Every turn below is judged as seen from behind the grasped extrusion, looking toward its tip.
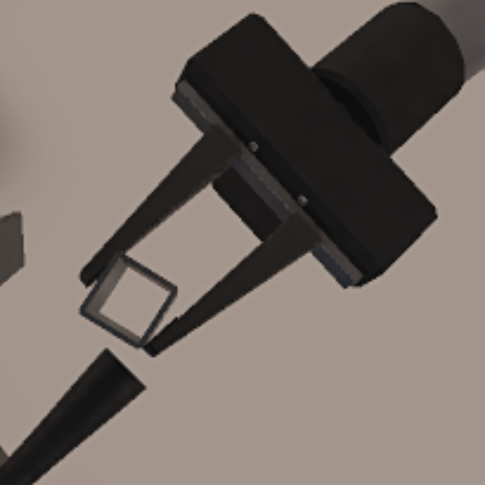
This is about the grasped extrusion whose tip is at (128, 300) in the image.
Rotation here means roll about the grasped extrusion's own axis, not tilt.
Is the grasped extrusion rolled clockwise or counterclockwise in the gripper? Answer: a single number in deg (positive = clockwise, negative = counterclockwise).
16
